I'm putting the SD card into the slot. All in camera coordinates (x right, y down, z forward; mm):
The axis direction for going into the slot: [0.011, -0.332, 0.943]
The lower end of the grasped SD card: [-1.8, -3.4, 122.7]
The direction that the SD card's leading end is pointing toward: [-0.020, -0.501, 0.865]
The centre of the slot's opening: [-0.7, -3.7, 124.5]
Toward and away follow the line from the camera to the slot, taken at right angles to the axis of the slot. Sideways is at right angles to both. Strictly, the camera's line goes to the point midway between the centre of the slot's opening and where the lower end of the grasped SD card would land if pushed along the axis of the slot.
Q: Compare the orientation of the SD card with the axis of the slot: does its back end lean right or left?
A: right
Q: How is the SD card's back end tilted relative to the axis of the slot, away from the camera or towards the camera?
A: away
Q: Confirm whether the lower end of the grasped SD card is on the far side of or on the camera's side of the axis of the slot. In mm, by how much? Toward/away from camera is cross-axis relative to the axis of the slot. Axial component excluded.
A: 0 mm
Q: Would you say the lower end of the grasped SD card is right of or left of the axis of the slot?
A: left
